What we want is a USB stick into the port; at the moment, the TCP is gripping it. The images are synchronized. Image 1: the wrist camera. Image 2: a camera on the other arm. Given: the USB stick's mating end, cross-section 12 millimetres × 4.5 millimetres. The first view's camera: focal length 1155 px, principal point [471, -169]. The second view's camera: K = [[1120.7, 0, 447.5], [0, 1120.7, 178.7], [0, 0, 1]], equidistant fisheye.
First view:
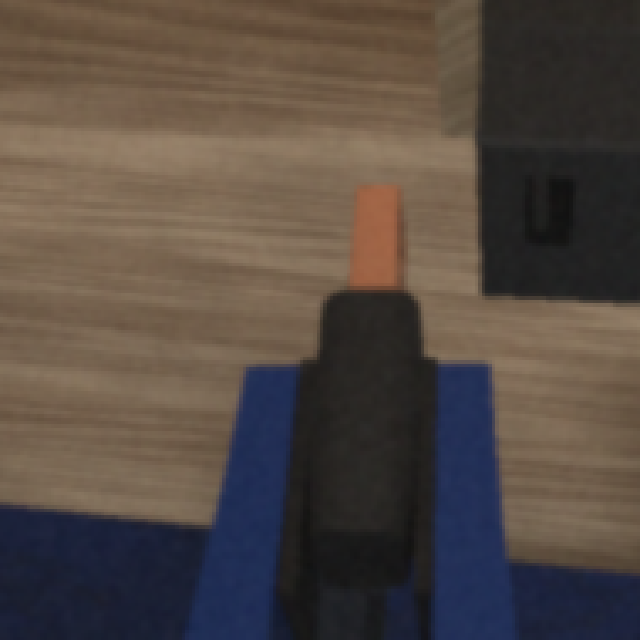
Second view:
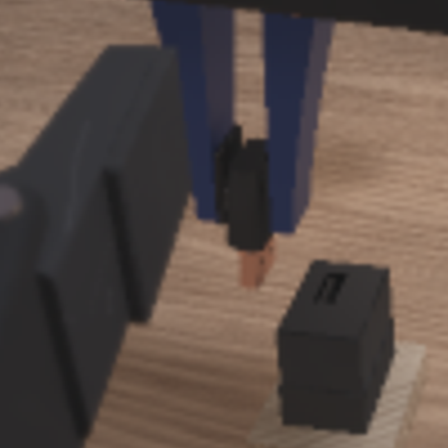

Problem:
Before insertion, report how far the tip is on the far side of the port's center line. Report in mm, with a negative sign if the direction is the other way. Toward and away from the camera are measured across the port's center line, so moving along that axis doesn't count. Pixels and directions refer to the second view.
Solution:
+5.8
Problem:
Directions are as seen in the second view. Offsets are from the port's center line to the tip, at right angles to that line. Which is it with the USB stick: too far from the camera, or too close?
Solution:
Too far from the camera, 5.8 mm.
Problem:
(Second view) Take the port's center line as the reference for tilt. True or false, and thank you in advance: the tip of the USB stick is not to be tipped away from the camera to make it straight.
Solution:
True
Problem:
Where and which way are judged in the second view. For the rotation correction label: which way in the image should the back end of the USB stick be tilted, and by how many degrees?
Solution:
Left, 3°
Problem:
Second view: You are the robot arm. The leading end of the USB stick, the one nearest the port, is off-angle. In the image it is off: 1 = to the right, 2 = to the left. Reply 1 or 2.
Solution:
2
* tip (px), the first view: [382, 215]
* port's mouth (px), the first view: [549, 211]
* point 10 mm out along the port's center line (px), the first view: [547, 303]
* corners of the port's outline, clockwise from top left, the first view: [526, 175], [574, 177], [570, 245], [525, 243]
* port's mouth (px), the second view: [330, 287]
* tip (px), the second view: [257, 273]
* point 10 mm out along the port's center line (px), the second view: [328, 249]
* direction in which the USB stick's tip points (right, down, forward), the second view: [-0.06, 0.85, 0.52]
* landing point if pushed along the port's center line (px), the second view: [258, 279]
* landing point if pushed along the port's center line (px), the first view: [384, 203]
